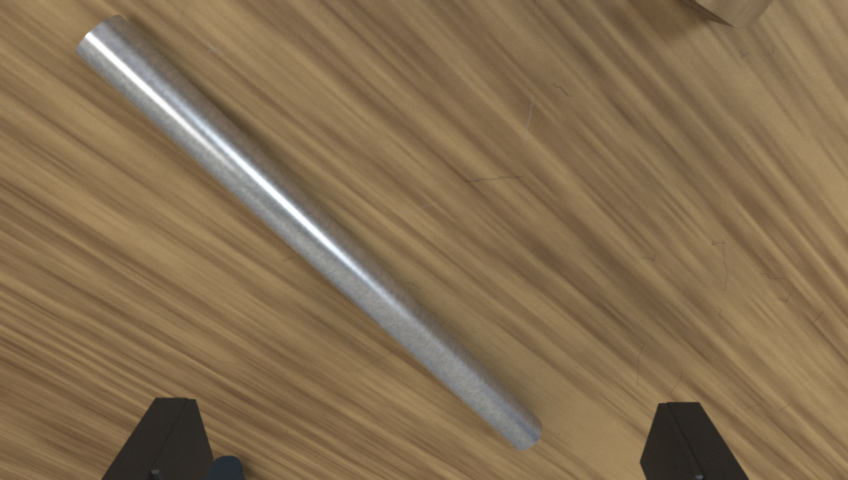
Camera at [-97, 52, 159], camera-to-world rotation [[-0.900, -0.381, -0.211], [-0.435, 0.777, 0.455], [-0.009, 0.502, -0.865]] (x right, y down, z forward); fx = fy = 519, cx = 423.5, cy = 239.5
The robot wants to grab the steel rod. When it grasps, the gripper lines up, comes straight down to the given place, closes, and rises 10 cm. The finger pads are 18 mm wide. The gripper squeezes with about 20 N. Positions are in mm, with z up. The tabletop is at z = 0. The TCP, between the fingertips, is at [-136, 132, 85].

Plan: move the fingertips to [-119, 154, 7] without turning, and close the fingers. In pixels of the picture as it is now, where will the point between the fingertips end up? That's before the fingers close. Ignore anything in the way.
[359, 274]

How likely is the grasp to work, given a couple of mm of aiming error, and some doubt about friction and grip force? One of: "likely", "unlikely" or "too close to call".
too close to call

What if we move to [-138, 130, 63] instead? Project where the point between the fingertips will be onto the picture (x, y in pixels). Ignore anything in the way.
[439, 355]

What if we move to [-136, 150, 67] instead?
[397, 414]

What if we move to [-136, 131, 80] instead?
[428, 409]

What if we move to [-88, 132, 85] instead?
[202, 355]

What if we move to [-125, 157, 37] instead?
[359, 341]
